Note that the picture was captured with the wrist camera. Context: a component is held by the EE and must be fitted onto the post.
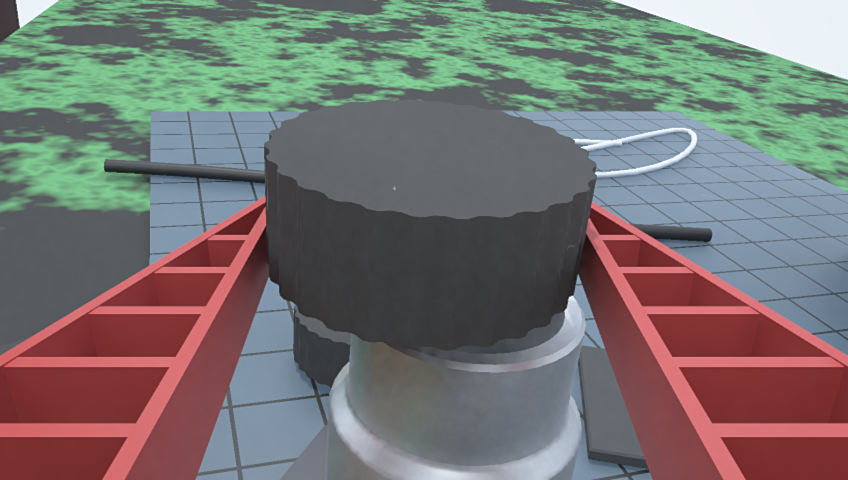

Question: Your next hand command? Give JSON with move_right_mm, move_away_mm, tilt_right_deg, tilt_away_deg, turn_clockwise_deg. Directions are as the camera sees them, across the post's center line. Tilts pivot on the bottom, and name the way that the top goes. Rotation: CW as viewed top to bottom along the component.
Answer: {"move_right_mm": 7.4, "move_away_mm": 4.6, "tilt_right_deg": 1, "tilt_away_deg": 2, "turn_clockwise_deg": 0}
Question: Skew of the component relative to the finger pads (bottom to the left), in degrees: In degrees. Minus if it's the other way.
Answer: +4
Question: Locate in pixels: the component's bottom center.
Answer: [422, 260]
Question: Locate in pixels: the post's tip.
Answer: [469, 299]
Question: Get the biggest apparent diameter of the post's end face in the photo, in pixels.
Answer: 225 px
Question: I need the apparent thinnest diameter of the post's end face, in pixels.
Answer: 111 px
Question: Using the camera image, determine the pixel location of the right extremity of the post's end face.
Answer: [580, 312]
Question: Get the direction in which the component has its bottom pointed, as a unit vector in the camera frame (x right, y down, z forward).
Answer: [-0.07, 0.89, 0.45]
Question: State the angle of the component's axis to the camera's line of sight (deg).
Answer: 61 deg
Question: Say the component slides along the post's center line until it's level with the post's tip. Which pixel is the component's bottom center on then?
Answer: [417, 308]
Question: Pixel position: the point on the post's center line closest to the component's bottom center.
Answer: [475, 252]
